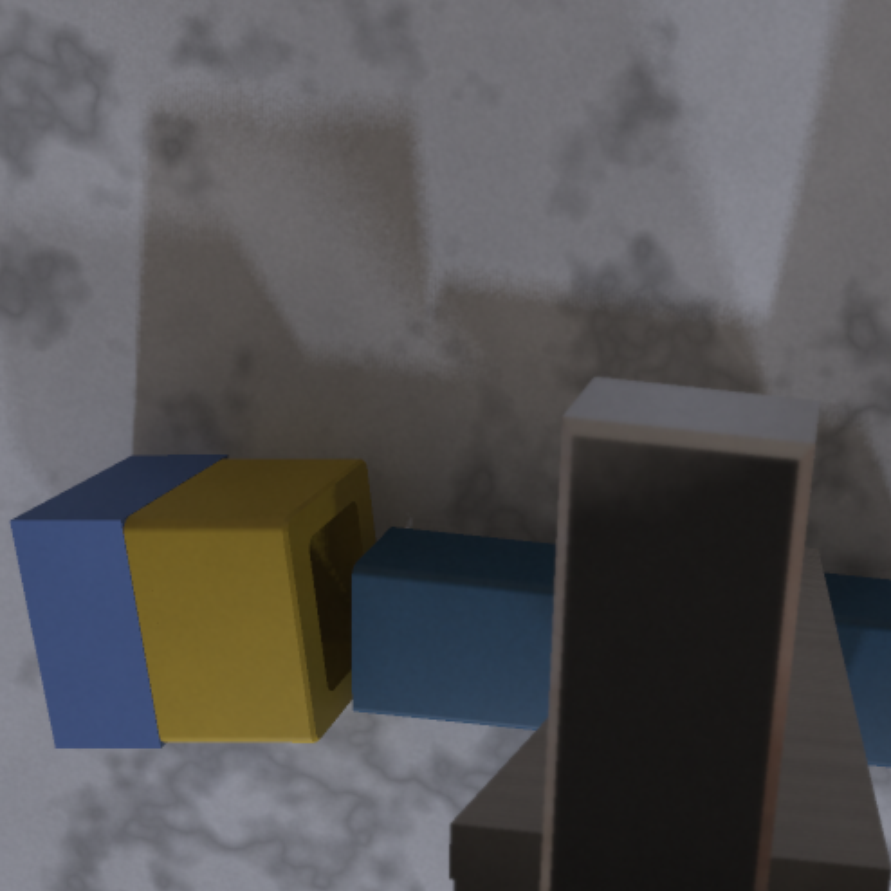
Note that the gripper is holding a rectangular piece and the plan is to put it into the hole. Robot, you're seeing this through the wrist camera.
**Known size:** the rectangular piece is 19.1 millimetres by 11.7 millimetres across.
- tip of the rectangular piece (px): [373, 617]
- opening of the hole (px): [342, 594]
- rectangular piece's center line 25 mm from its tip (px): [581, 638]
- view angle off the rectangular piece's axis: 70°
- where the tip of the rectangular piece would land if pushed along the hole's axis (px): [351, 617]
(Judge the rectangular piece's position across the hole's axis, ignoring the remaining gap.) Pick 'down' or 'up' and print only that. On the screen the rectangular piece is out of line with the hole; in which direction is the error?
down
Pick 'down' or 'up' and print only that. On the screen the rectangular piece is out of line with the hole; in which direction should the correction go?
up
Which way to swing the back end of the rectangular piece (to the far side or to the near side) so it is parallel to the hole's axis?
near side
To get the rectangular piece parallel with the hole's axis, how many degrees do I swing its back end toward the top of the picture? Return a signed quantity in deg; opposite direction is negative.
6
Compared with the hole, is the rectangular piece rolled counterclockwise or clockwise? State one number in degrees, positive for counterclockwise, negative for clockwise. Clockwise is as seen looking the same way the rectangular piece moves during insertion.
1
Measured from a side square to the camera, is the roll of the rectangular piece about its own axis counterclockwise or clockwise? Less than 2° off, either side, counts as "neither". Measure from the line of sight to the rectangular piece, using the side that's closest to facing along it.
counterclockwise
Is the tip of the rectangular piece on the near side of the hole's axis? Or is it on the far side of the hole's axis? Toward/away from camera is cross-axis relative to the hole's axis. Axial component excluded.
far side
